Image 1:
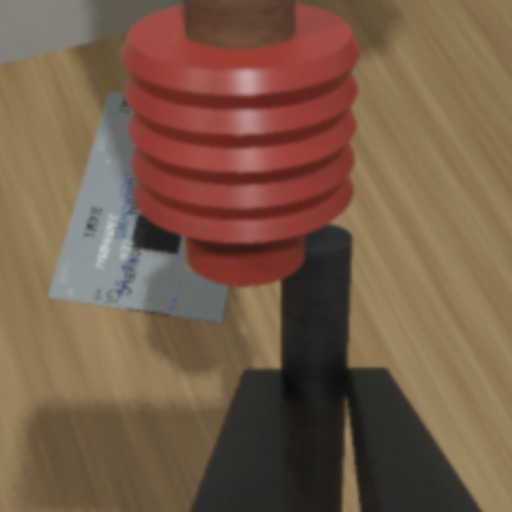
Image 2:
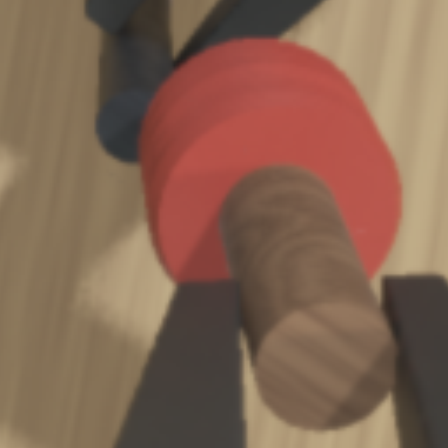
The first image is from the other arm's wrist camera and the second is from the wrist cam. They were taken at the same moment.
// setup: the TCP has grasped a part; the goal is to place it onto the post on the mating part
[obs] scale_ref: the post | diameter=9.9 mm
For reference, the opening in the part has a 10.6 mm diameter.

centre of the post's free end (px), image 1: [316, 237]
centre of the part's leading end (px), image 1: [245, 256]
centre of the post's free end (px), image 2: [136, 127]
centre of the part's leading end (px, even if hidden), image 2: [246, 121]
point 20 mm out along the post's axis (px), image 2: [135, 202]
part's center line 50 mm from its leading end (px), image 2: [308, 311]
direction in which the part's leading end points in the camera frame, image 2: [-0.10, -0.40, 0.91]
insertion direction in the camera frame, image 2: [-0.05, -0.46, 0.89]
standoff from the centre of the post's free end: 2 mm
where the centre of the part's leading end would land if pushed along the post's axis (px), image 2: [245, 115]
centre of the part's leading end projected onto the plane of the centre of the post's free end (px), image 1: [245, 268]
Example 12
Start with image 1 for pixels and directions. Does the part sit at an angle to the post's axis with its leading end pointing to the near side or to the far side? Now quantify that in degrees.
far side, 4.7°
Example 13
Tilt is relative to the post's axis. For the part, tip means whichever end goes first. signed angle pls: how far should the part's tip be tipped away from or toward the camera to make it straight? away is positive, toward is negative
-4.7°
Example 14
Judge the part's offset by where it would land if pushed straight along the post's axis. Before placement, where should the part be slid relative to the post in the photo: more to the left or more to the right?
It should be slid more to the right.
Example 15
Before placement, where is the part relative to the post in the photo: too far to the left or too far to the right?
It's too far to the left.
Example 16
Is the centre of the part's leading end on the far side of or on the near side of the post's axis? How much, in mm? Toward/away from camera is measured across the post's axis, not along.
near side, 10 mm
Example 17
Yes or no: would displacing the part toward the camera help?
No
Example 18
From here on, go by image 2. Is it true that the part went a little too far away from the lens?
No
